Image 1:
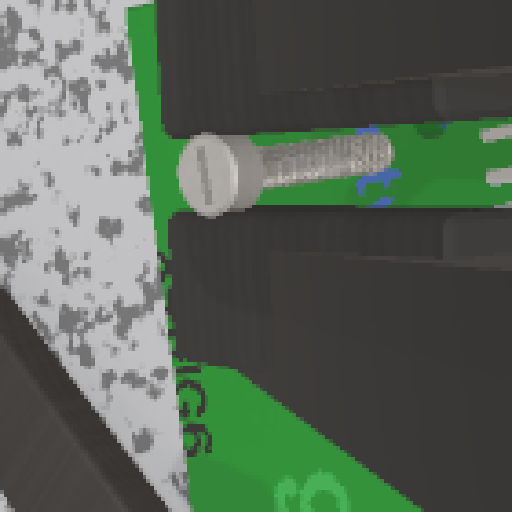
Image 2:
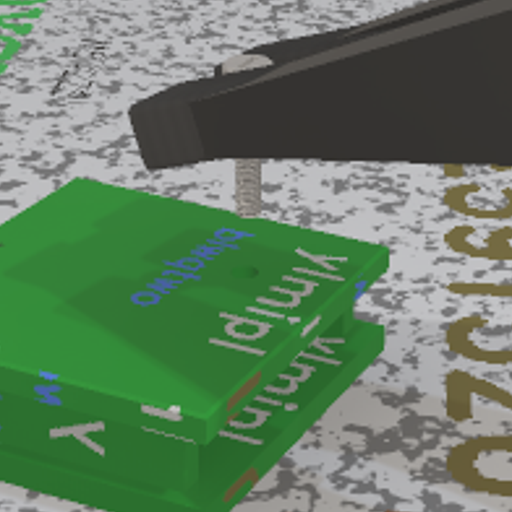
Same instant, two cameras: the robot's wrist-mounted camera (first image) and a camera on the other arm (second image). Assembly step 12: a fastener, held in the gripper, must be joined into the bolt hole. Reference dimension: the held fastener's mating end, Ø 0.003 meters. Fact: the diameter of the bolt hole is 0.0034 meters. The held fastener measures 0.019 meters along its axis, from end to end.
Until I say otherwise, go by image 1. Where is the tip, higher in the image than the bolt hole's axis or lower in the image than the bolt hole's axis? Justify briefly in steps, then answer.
Tip at [378, 152], bolt hole at [430, 117]
Gap along the axis ≈ 9.0 mm
Pushed straight in, it lands at [451, 146]
Its miss has a component of 30.1 px down in the image
Scale that way ≈ 12.83 px/mm
Offset = 30.1 / 12.83 = 2.3 mm
Final answer: lower
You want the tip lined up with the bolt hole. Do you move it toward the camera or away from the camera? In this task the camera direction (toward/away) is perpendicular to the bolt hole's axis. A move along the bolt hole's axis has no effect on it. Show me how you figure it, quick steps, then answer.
Image 1: tip at [378, 152], bolt hole at [430, 117]
Image 2: tip at [248, 213], bolt hole at [244, 272]
Let g be the gap along the axis, d the offset away from image 1's camera, and s the offset downward in image 1
s ≈ 2.3 mm
In image 1 it looks 4.0 mm out along the axis: 0.61 g + 0.79 d - 0.01 s = 4.0
In image 2 it looks 6.8 mm out along the axis: 0.9 g + 0.24 d - 0.37 s = 6.8
Solving: g = 9.0 mm, d = -1.9 mm
Final answer: away
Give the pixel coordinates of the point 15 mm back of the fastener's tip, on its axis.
[242, 170]
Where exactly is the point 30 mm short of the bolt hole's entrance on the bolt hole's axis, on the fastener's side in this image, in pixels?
[158, 132]
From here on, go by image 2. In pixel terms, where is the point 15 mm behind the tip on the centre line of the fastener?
[248, 93]
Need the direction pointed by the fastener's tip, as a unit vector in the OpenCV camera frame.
[-0.05, 0.93, 0.35]
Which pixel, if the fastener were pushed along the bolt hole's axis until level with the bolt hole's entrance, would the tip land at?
[246, 283]
